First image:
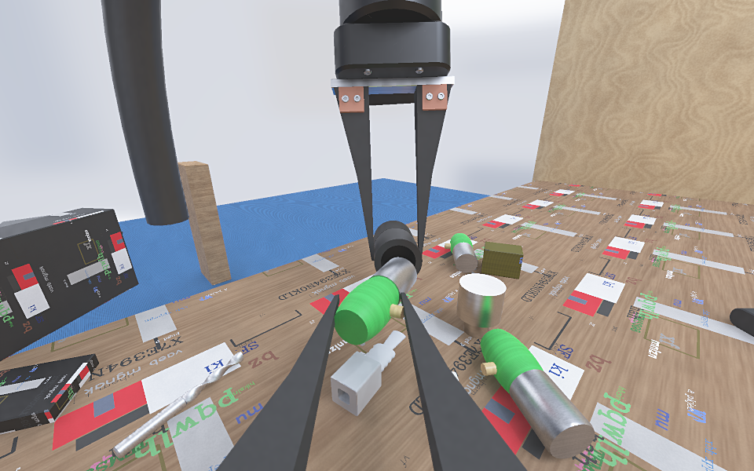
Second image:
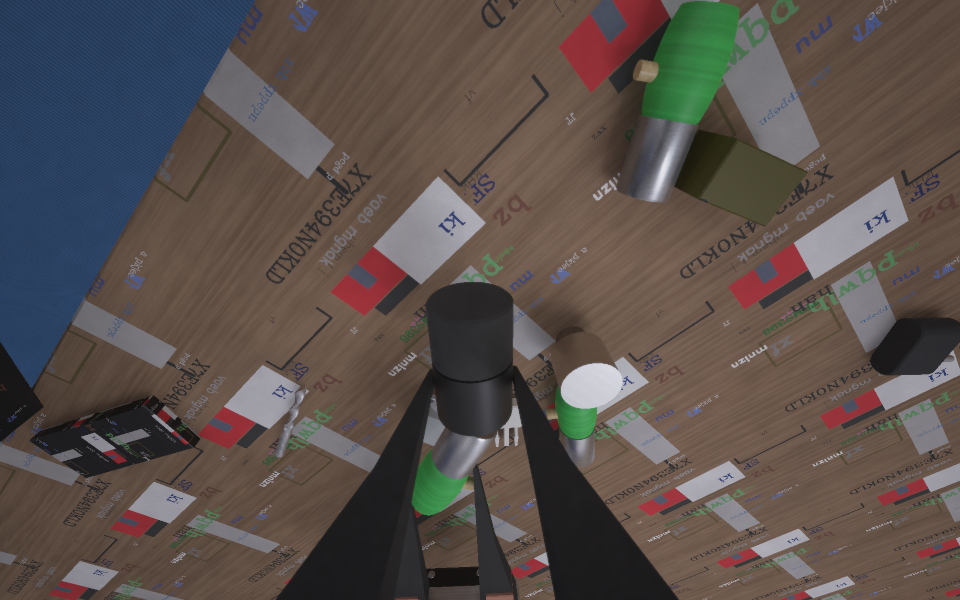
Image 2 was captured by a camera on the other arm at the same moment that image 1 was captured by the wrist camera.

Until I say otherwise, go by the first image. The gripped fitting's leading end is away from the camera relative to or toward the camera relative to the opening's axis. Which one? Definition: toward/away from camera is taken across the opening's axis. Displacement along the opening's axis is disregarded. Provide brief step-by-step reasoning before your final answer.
The first image: tip at [401, 272], opening at [398, 262]
The second image: tip at [477, 419], opening at [474, 406]
Let g be the gap along the axis, d the offset away from the first image's camera, and s the offset to the right in the first image
s ≈ 0.3 mm
In the first image it looks 7.2 mm out along the axis: 0.38 g + 0.92 d = 7.2
In the second image it looks 5.8 mm out along the axis: 0.72 g - 0.67 d + 0.16 s = 5.8
Solving: g = 11.0 mm, d = 3.3 mm
Answer: away

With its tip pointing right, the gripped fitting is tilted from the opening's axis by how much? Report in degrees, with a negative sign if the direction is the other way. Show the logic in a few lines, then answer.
Tip at [401, 272]
50 mm back along its center line: [365, 311]
If it were straight, that would be at [411, 313]
The difference has a component of 44.9 px left
At about 1.98 px/mm, that's 44.9 / 1.98 = 22.7 mm
Its back end leans asin(22.7 / 50) = 27° that way, so its tip points right
Answer: 27
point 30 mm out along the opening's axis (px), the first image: [402, 280]
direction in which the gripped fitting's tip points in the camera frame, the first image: [0.44, -0.29, 0.85]
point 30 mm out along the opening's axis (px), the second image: [477, 453]
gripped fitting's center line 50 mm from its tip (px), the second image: [437, 481]
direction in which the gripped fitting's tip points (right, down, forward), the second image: [0.43, -0.79, -0.43]
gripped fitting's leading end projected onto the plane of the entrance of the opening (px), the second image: [477, 402]
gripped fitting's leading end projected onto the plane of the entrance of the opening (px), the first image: [399, 266]
